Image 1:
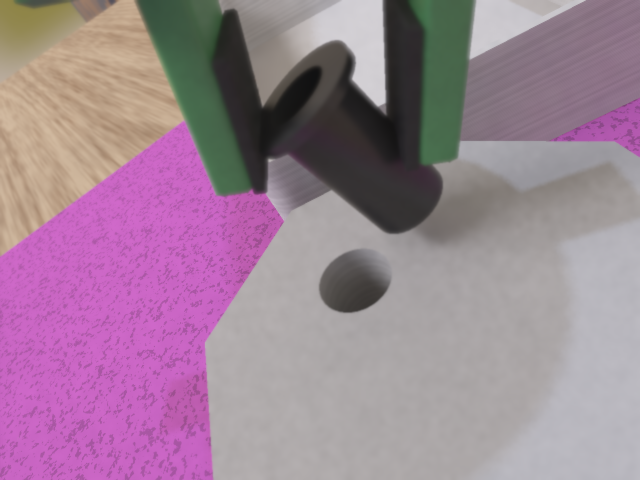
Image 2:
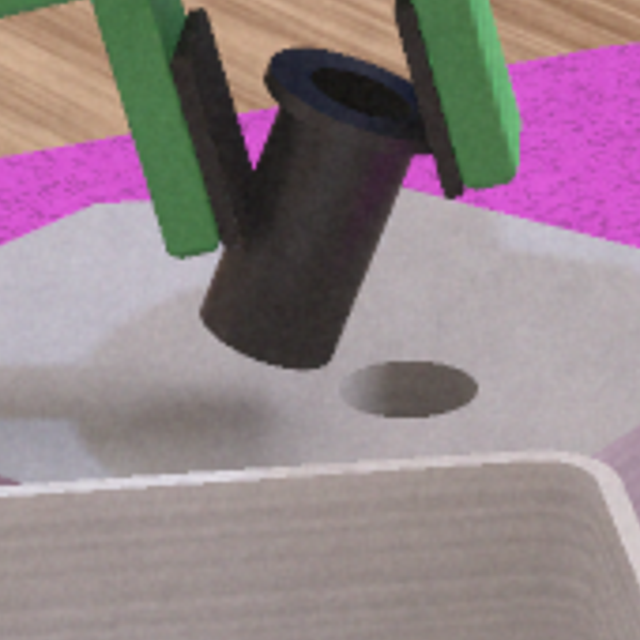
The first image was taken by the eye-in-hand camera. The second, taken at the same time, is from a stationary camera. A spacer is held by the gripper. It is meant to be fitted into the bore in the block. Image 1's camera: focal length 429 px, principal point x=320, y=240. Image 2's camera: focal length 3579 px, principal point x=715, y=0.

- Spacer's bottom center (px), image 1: x=407, y=199
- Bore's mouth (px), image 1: x=354, y=279
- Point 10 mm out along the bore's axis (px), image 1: x=337, y=251
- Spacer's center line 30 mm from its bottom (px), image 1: x=302, y=101
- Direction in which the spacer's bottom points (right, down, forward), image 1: [0.68, 0.48, 0.55]
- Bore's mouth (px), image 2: x=408, y=388
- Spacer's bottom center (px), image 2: x=266, y=332
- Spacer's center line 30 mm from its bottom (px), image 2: x=356, y=105
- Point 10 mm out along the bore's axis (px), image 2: x=407, y=310
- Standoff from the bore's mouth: 10.3 mm
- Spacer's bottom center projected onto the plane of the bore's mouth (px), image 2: x=267, y=414
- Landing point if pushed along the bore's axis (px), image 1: x=418, y=231
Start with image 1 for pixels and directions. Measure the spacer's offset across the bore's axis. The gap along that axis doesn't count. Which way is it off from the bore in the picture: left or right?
Right
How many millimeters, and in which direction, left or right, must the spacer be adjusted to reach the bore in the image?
16.8 mm, left
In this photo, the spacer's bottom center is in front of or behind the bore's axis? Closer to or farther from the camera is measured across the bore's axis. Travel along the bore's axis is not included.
Behind
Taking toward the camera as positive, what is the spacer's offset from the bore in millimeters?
-4.9 mm
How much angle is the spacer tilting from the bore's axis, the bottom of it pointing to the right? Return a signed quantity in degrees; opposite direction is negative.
20
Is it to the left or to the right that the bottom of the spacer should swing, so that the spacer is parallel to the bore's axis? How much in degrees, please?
Left, 20°
